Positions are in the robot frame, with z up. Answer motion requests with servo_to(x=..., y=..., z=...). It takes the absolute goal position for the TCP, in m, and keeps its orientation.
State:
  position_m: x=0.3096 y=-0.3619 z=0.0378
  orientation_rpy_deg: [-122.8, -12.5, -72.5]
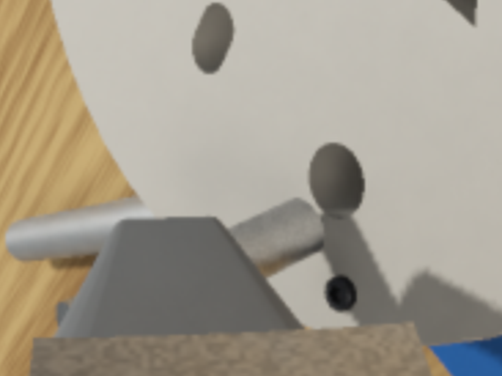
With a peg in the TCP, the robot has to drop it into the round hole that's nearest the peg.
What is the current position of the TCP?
x=0.3096 y=-0.3619 z=0.0378
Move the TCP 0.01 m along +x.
servo_to(x=0.3196, y=-0.3619, z=0.0378)
